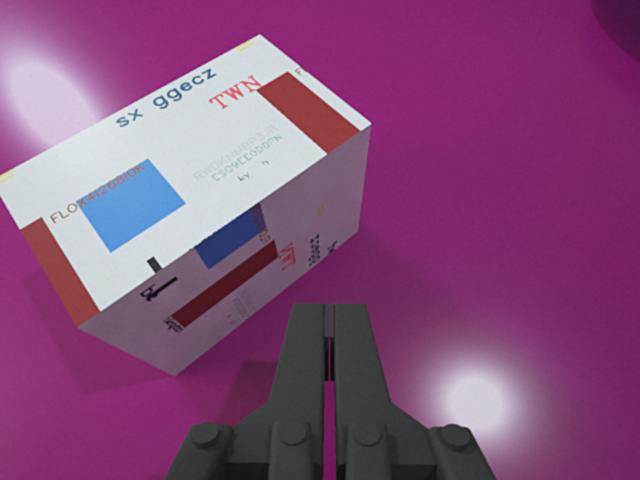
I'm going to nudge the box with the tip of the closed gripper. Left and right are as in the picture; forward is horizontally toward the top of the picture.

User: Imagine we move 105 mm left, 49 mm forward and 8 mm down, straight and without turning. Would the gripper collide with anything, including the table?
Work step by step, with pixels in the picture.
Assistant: Path of the gripper's tip: (329, 324) to (41, 200)
Height above the table: 50 mm to 43 mm
After 28 mm, a finger hits the box at (210, 268).
Answer: Yes
